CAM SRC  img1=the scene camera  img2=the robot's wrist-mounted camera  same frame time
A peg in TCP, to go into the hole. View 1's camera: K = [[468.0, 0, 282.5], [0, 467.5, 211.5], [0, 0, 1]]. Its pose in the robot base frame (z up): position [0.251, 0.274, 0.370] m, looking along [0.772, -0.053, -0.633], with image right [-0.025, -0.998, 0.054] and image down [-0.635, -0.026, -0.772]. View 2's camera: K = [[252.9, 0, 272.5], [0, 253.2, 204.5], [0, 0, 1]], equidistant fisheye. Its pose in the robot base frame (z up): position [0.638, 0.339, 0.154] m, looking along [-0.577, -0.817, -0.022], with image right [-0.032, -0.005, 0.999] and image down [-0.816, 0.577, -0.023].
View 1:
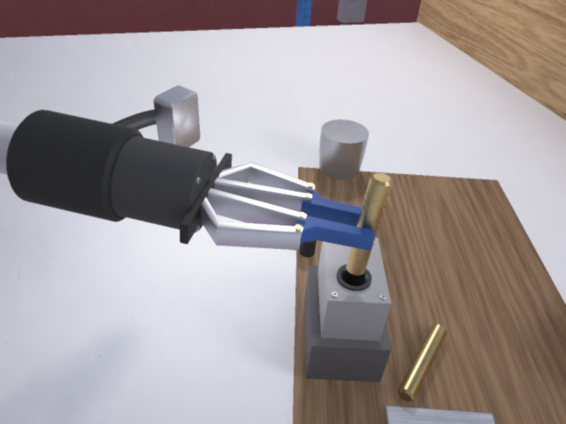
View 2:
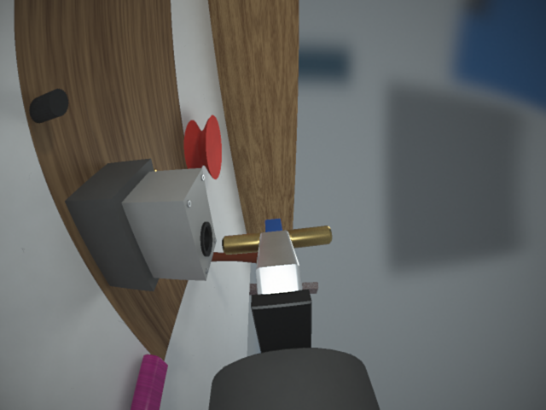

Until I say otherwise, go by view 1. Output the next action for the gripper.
Swing the peg's tail end 3 degrees to the left and 4 degrees toward the viewer, pivoting on its tip. Shift the peg 5.4 mm away from the viewer. Then guide it straight in.
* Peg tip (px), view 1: x=355, y=270
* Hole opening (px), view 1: x=354, y=275
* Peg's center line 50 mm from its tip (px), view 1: x=369, y=219
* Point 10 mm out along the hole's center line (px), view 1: x=356, y=267
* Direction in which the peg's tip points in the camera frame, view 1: [-0.12, 0.80, 0.59]
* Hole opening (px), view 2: x=208, y=239
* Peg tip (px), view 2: x=223, y=245
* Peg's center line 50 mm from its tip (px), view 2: x=286, y=239
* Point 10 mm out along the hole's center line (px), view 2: x=220, y=239
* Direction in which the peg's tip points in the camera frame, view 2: [-0.99, 0.10, -0.01]
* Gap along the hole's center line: 12.0 mm
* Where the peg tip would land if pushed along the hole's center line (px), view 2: x=208, y=245
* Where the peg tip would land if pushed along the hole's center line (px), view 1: x=352, y=280

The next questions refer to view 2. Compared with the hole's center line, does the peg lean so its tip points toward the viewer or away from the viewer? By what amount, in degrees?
Toward, 1 degree
